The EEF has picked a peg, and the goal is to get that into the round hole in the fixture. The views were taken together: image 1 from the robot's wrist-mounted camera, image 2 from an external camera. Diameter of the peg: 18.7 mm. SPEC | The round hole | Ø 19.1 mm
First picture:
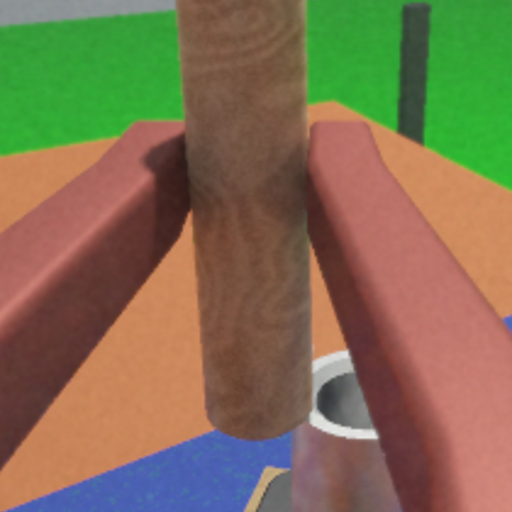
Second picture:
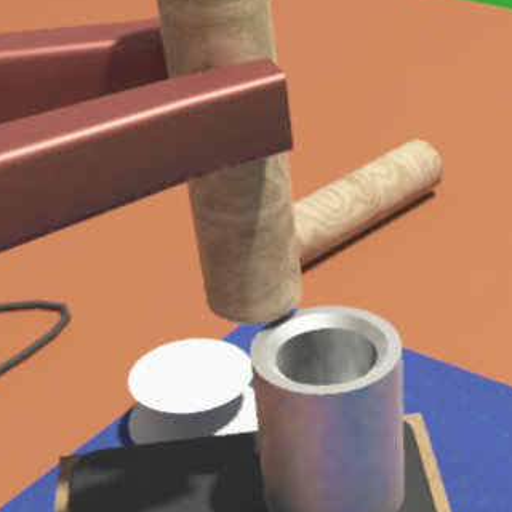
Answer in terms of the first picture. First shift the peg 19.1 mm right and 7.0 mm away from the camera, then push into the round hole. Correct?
Yes. It's already straight, so go ahead.
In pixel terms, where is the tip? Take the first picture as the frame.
(260, 413)
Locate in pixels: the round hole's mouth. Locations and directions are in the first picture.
(367, 390)
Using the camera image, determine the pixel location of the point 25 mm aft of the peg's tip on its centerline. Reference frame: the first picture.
(254, 289)
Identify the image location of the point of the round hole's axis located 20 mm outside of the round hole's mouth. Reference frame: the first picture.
(370, 294)
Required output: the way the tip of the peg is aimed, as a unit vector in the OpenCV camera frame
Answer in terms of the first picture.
[-0.02, 0.93, 0.37]
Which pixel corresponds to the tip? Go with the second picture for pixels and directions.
(255, 304)
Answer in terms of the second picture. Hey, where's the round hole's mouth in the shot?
(325, 347)
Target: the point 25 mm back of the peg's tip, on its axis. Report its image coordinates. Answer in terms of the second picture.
(239, 189)
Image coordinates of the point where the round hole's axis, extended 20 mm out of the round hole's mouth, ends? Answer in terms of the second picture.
(320, 254)
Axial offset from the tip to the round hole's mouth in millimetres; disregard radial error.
0.4 mm
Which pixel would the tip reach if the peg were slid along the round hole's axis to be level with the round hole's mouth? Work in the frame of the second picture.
(256, 305)
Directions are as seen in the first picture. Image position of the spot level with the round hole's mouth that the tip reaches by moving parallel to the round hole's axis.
(260, 415)
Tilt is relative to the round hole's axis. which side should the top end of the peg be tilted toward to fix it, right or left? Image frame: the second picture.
right
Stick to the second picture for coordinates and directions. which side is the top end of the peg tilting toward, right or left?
left
